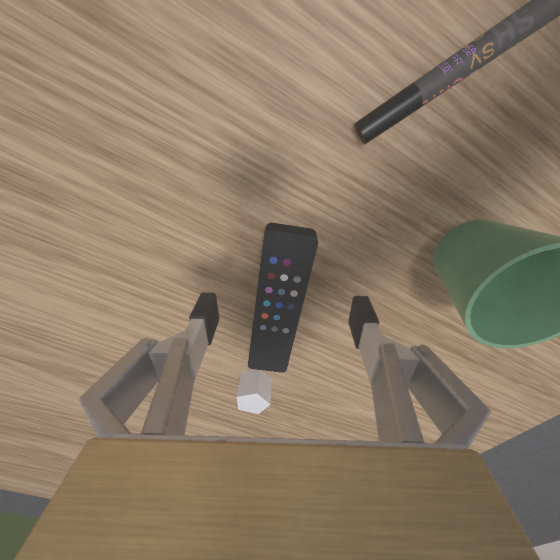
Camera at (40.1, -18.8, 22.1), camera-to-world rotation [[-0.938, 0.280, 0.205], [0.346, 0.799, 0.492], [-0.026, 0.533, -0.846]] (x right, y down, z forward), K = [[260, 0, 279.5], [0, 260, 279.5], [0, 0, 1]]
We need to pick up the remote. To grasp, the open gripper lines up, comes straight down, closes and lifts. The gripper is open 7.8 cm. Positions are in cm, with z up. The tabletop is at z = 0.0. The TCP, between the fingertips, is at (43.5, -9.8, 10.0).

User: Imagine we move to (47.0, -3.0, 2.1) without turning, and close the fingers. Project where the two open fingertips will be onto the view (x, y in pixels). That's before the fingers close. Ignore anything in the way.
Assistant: (236, 317) and (314, 319)

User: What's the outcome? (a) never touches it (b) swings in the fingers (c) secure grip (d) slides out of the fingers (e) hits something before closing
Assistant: a

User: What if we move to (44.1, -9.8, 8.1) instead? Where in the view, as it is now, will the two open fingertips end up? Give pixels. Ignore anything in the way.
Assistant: (216, 291) and (335, 294)

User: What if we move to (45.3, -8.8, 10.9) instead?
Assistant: (194, 335) and (325, 339)
